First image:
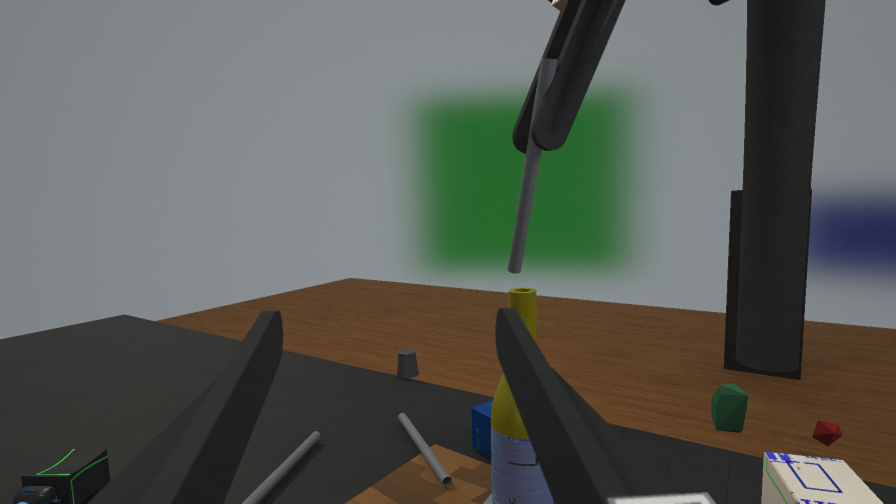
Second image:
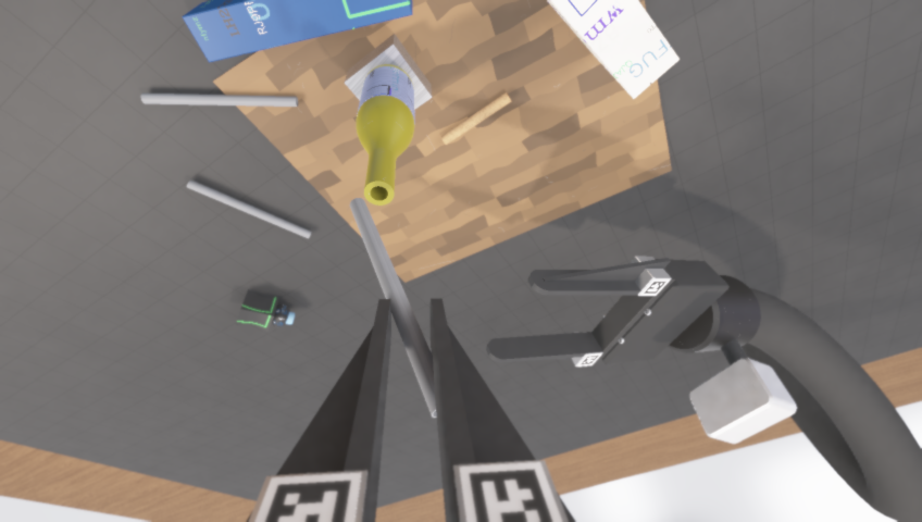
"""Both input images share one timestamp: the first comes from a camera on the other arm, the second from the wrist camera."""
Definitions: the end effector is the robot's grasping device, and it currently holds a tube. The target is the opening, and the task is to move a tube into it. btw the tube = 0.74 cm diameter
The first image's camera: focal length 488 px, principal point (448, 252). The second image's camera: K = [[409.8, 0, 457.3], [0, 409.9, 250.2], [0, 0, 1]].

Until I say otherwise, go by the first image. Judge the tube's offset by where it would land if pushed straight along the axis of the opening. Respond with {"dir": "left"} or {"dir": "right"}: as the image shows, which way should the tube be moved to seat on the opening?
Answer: {"dir": "right"}
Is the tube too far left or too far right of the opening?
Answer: left
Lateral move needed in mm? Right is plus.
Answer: 4.3 mm
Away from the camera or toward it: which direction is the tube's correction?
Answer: Toward the camera.
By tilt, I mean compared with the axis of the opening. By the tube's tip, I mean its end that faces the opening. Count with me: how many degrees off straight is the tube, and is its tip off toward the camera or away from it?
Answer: 16.5 degrees, away from the camera.
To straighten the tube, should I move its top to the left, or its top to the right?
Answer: Top to the left
